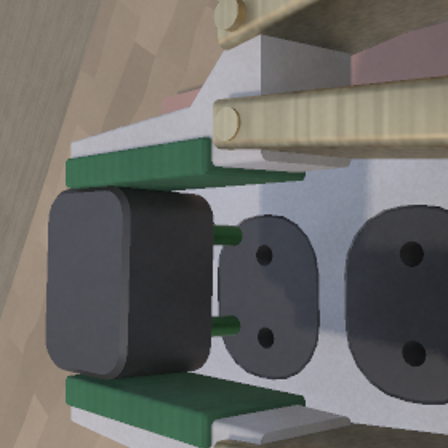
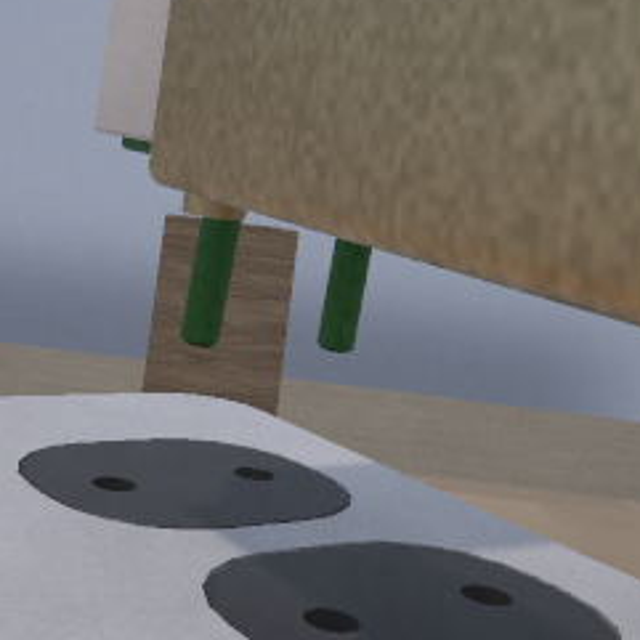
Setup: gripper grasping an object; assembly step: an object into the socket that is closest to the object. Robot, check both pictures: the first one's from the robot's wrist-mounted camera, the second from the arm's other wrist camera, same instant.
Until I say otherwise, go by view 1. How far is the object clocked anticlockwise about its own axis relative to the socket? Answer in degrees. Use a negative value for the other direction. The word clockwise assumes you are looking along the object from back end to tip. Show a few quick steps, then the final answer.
Across its tip, its midline runs from [233, 335] to [236, 226]
Matched to the socket, that would run from [234, 335] to [235, 226]
So it's rolled about 1° clockwise
Answer: -1
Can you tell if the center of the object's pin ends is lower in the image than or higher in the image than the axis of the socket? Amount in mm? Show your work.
Tip at [235, 280], socket at [265, 296]
Gap along the axis ≈ 16.2 mm
Pushed straight in, it lands at [286, 278]
Its miss has a component of 16.9 px toward the top of the picture
Scale that way ≈ 4.4 px/mm
Offset = 16.9 / 4.4 = 3.8 mm
Answer: higher, 3.8 mm
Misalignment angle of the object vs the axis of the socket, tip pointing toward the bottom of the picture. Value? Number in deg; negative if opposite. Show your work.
Tip at [235, 280]
30 mm back along its center line: [129, 280]
If it were straight, that would be at [123, 285]
The difference has a component of 4.1 px toward the top of the picture
At about 5.28 px/mm, that's 4.1 / 5.28 = 0.8 mm
Its back end leans asin(0.8 / 30) = 2° that way, so its tip points toward the bottom of the picture
Answer: 2
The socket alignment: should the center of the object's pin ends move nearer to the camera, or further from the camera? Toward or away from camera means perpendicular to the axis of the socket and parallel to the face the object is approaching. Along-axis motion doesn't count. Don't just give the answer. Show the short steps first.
View 1: tip at [235, 280], socket at [265, 296]
View 2: tip at [268, 346], socket at [186, 478]
Let g be the gap along the axis, d the offset away from view 1's camera, and s the offset downward in view 1
s ≈ -3.8 mm
In view 1 it looks 5.9 mm out along the axis: 0.67 g + 0.74 d + 0.01 s = 5.9
In view 2 it looks 14.9 mm out along the axis: 0.96 g + 0.21 d - 0.17 s = 14.9
Solving: g = 16.3 mm, d = -6.8 mm
Answer: further
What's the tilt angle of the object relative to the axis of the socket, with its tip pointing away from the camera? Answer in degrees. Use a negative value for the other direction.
4
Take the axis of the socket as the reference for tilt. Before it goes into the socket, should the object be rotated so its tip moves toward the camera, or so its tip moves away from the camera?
It should be rotated so its tip moves toward the camera.
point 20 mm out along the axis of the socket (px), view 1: [201, 300]
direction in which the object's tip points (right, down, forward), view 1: [0.80, 0.03, 0.60]
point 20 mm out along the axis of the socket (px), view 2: [209, 300]
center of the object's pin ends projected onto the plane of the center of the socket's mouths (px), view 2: [250, 494]
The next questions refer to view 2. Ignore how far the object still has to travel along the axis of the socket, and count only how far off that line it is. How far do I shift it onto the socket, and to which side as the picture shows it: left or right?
7.3 mm to the left
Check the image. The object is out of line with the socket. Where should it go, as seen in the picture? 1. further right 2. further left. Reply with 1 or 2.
2
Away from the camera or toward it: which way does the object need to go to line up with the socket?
away
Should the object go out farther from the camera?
Yes
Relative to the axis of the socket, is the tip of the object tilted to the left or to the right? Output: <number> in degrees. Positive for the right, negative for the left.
-3
